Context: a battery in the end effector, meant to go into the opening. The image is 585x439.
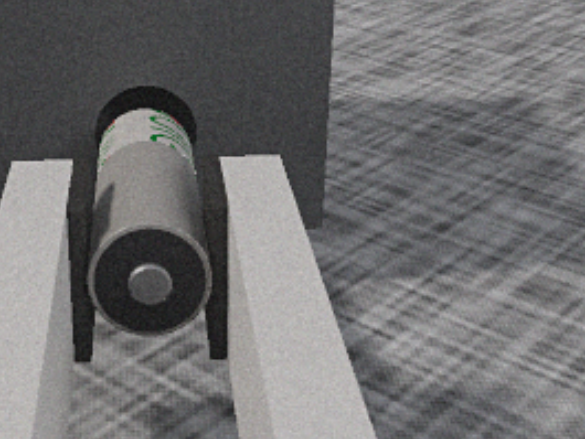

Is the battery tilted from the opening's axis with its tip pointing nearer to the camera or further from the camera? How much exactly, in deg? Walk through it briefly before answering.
If it were straight, the battery would be seen about 24° from end-on
It's seen about 17° from end-on
Its back end leans 24 - 17 = 7° nearer to the camera, so its tip points further from the camera
Final answer: 7 degrees further
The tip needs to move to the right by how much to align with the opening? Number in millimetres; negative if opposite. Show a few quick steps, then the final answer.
Tip at (145,152), opening at (146,133)
Gap along the axis ≈ 1.9 mm
Pushed straight in, it lands at (145,147)
Its miss has a component of 1.2 px to the left
Scale that way ≈ 6.38 px/mm
Offset = 1.2 / 6.38 = 0.2 mm
Final answer: +0.2
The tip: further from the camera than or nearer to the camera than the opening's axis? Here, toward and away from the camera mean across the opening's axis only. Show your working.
Tip at (145,152), opening at (146,133)
Gap along the axis ≈ 1.9 mm
Pushed straight in, it lands at (145,147)
Its miss has a component of 14.2 px further from the camera
Scale that way ≈ 5.86 px/mm
Offset = 14.2 / 5.86 = 2.4 mm
Final answer: further
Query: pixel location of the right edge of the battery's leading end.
(191,151)
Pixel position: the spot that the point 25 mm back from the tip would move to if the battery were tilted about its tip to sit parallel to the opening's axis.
(147,227)
